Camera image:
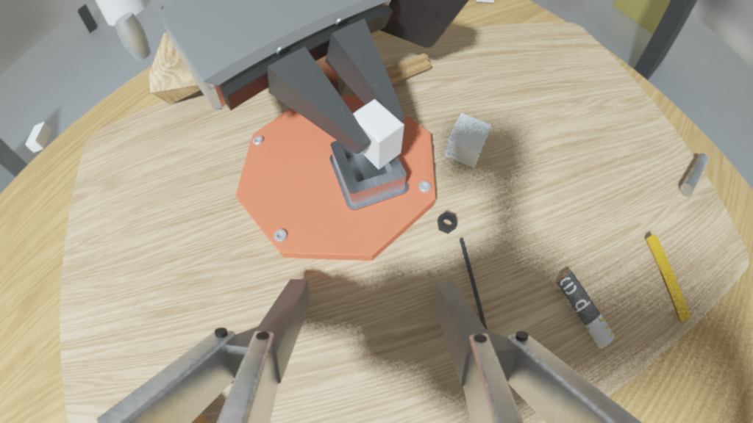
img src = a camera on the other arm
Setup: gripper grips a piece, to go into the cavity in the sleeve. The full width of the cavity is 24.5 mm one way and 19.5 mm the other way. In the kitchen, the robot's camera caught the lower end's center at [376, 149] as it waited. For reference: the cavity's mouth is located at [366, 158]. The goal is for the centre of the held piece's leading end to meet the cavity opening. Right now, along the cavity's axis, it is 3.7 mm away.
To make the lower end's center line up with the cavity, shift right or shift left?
Left
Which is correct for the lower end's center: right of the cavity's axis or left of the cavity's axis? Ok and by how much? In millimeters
Right, 5.4 mm
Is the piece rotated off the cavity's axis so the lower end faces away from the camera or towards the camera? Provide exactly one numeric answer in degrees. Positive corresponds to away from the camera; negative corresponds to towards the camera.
+7
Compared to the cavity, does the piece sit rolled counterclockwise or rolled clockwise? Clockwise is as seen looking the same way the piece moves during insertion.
Counterclockwise
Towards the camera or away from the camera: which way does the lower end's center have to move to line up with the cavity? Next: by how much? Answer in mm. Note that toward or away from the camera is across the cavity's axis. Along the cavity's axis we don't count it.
Towards, 2.8 mm
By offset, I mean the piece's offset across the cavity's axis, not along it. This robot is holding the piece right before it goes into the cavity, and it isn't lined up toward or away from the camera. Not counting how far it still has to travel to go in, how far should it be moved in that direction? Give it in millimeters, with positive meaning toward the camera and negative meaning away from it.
+2.8 mm
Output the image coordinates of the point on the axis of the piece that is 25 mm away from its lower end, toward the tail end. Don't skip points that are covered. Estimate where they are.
[376, 120]
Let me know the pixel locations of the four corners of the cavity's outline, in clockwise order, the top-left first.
[342, 147], [376, 136], [393, 170], [356, 182]
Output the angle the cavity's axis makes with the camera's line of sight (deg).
37 degrees
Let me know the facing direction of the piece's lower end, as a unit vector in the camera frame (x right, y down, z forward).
[0.00, 0.36, 0.93]
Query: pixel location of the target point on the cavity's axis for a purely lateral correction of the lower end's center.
[366, 154]
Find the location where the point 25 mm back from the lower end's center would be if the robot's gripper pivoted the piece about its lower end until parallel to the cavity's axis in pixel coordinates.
[375, 115]
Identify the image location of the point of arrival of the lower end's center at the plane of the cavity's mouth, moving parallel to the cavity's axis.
[376, 153]
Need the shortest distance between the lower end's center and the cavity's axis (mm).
6.0 mm
